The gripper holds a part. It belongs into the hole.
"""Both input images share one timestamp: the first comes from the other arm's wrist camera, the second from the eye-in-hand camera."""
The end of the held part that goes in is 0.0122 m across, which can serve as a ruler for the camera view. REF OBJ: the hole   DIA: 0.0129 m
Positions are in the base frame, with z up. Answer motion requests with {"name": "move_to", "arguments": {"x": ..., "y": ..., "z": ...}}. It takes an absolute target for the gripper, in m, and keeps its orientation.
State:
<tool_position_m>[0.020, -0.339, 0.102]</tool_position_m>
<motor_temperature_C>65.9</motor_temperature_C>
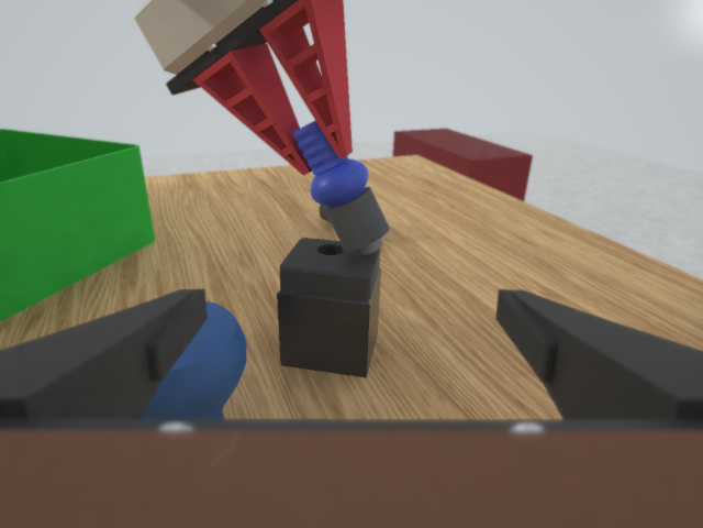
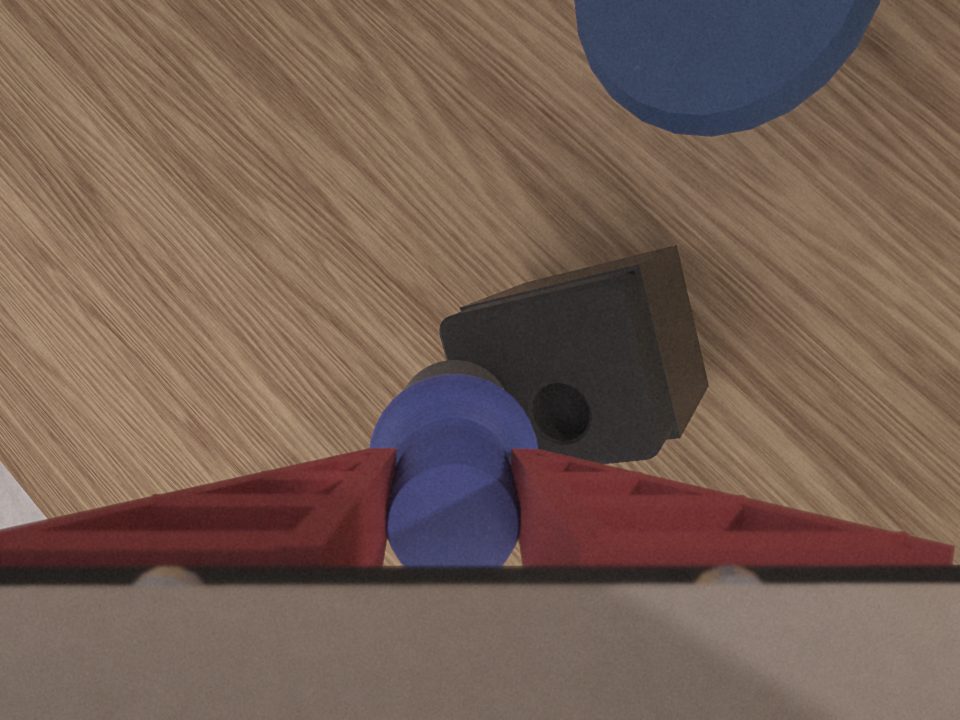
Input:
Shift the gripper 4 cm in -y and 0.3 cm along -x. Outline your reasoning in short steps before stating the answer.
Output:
Now at [0.020, -0.339, 0.102]
Move by [-0.003, -0.040, 0.000]
x: 0.020 - 0.003 = 0.017
y: -0.339 - 0.040 = -0.379
z: 0.102 + 0.000 = 0.102
So: {"name": "move_to", "arguments": {"x": 0.017, "y": -0.379, "z": 0.102}}
